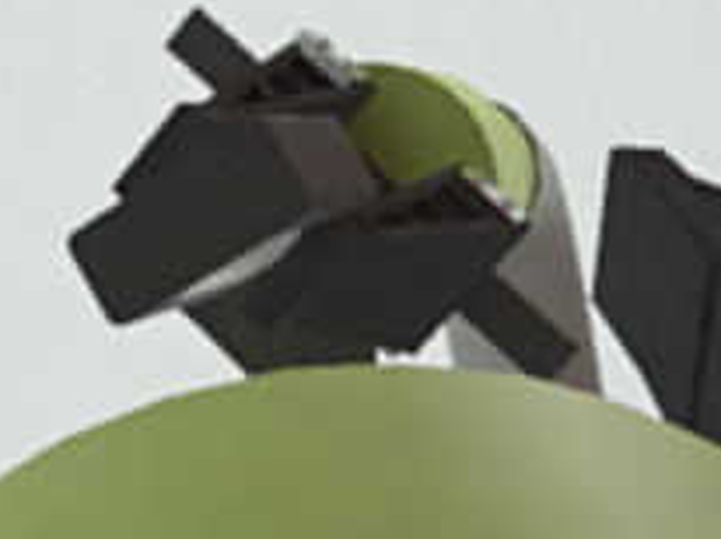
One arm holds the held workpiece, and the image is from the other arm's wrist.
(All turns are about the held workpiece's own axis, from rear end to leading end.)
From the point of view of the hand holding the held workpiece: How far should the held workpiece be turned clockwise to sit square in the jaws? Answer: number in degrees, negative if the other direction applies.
18
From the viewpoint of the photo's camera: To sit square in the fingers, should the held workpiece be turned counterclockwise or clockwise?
counterclockwise
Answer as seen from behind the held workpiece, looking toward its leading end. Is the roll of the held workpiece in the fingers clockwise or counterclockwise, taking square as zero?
counterclockwise
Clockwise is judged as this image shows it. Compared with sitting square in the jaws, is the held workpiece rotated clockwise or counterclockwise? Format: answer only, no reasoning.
clockwise
